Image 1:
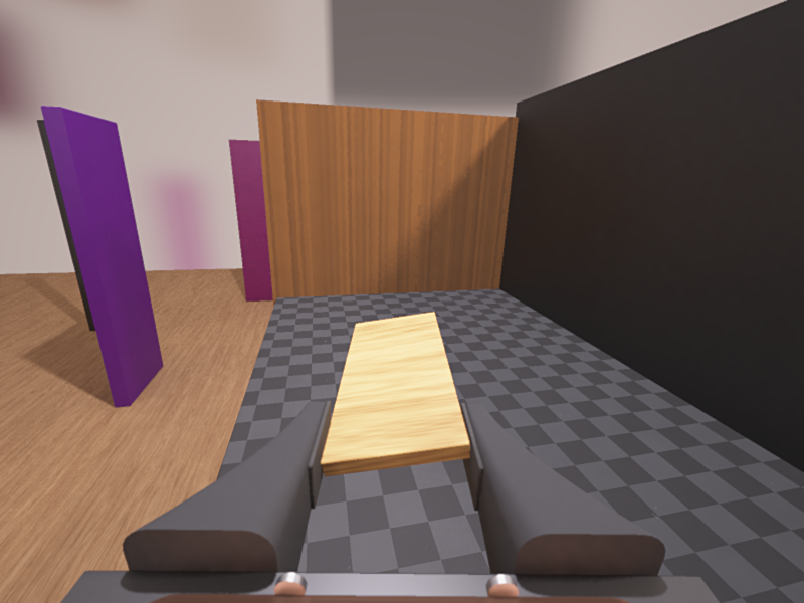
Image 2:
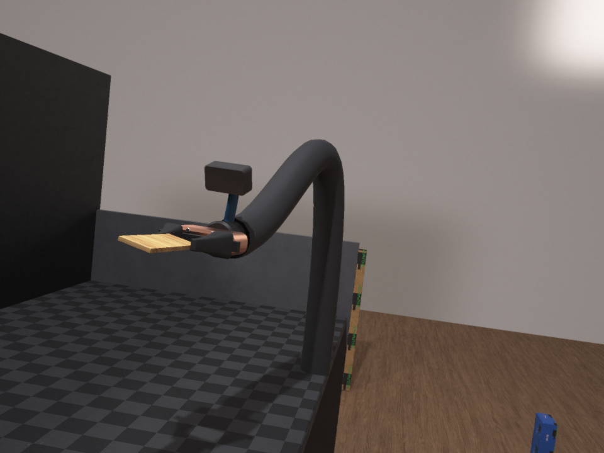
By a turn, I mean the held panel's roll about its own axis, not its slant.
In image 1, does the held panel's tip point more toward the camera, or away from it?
away
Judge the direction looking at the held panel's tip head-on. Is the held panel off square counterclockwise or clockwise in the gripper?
clockwise
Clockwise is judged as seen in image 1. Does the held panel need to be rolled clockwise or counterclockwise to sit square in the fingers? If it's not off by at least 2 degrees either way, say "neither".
clockwise
